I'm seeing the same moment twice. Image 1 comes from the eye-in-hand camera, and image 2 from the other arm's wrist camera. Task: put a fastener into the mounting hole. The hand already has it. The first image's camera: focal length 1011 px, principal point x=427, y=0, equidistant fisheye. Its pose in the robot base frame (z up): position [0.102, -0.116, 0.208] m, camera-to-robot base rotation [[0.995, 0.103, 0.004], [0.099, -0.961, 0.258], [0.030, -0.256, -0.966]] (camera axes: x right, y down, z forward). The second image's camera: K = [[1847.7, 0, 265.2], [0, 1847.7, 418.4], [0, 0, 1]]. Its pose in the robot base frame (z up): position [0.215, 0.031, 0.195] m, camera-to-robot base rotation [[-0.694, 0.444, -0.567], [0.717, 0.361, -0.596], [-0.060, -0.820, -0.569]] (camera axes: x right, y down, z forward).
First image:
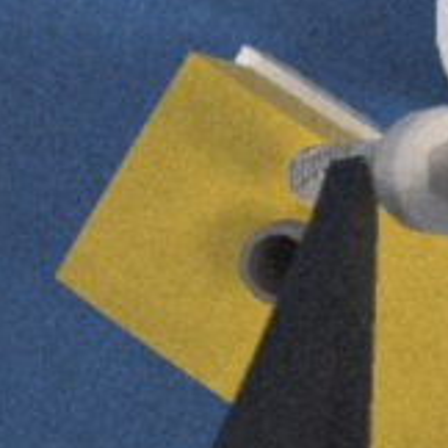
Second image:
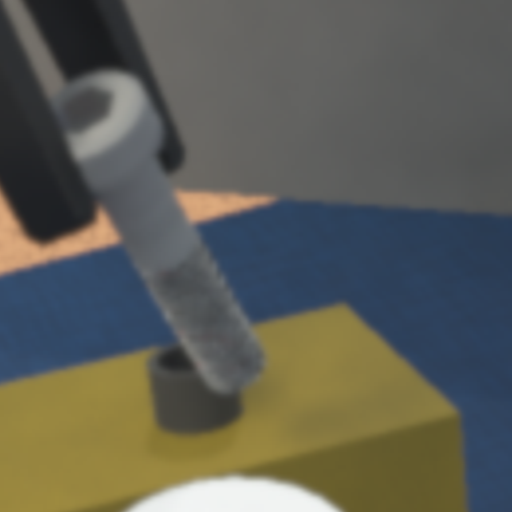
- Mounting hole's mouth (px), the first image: x=278, y=265
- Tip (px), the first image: x=314, y=175
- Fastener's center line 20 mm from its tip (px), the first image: x=368, y=173
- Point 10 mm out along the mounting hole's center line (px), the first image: x=262, y=275
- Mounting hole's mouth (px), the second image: x=191, y=357
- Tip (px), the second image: x=236, y=367
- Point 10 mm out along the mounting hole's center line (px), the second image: x=180, y=284
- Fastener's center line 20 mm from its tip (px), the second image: x=171, y=258
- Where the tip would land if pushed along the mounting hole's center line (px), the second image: x=239, y=393
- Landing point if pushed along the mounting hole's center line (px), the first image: x=318, y=174

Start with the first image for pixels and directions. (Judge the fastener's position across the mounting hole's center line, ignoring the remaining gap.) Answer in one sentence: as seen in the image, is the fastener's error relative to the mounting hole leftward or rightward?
Its error is rightward.

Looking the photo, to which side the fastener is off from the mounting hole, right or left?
Right

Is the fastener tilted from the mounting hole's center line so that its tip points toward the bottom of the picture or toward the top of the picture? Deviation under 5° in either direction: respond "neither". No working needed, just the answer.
neither

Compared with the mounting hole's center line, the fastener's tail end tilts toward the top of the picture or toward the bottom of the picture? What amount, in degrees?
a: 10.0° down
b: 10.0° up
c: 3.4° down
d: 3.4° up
d

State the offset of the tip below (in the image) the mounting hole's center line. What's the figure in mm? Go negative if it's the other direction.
-13

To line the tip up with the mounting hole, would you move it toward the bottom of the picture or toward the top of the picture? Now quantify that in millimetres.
13 mm down

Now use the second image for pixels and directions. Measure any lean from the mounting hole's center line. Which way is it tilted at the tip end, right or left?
right

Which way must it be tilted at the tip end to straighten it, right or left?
left

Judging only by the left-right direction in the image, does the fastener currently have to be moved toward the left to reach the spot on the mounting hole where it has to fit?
Yes

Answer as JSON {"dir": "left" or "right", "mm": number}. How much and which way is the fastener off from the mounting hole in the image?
{"dir": "right", "mm": 5}
